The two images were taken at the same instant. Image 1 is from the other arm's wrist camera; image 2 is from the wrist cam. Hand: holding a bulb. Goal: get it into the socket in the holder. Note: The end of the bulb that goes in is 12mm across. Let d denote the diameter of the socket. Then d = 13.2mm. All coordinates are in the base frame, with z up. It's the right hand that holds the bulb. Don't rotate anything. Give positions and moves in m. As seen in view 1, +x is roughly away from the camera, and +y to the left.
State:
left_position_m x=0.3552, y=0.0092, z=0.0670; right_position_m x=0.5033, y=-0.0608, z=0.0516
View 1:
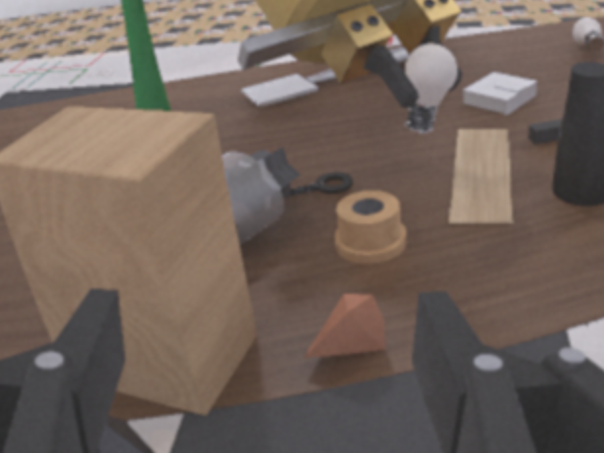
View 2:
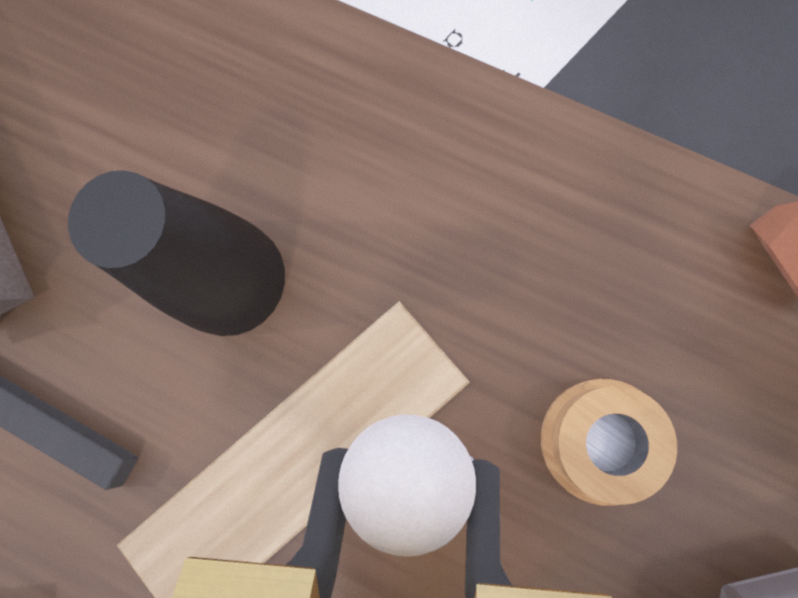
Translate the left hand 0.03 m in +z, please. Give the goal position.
x=0.3552, y=0.0092, z=0.0970
